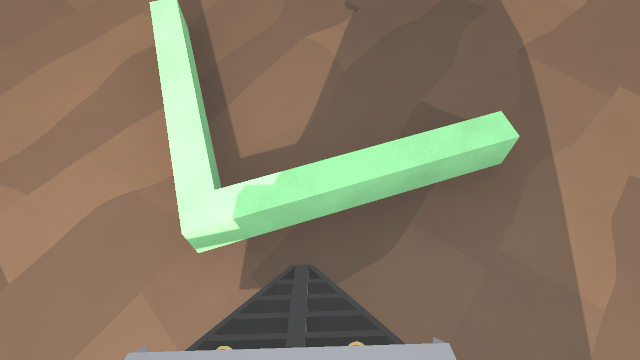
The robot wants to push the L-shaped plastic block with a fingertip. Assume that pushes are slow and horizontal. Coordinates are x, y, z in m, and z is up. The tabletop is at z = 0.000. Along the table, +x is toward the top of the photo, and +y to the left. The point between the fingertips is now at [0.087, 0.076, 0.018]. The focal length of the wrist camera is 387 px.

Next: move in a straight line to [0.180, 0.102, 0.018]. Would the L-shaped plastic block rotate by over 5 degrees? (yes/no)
no

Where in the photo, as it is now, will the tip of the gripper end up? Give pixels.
[258, 106]

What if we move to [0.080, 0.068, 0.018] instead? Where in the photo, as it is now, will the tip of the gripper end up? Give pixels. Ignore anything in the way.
[322, 291]

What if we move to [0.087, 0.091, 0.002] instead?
[273, 287]

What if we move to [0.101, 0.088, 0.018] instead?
[276, 244]

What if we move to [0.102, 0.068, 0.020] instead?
[322, 240]

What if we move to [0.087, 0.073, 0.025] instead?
[310, 271]

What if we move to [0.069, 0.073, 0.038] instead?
[309, 308]
